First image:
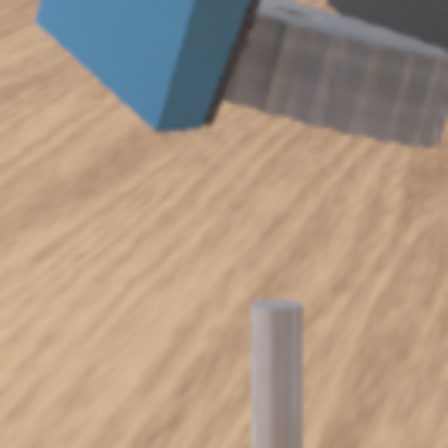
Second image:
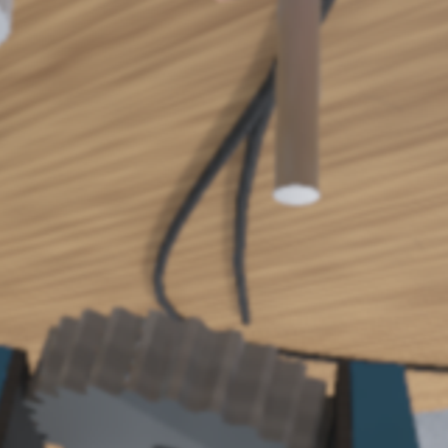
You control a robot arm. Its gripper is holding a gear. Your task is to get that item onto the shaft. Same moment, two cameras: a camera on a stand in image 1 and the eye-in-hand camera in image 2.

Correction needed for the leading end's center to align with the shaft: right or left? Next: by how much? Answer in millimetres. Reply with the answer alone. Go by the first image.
right, 0.3 mm

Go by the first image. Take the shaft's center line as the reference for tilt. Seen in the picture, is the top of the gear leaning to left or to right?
right

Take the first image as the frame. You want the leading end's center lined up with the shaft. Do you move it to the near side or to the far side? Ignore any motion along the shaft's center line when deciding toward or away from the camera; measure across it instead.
near side
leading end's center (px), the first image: (274, 99)
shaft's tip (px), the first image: (276, 304)
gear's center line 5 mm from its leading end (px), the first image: (286, 55)
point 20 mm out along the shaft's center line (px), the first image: (276, 116)
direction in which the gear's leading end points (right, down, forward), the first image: [-0.26, 0.96, 0.11]
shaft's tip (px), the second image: (296, 195)
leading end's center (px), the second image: (192, 380)
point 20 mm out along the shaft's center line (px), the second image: (293, 360)
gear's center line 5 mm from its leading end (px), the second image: (182, 417)
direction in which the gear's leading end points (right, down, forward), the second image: [0.23, -0.87, 0.44]
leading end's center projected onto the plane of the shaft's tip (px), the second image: (199, 231)
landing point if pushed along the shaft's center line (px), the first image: (274, 274)
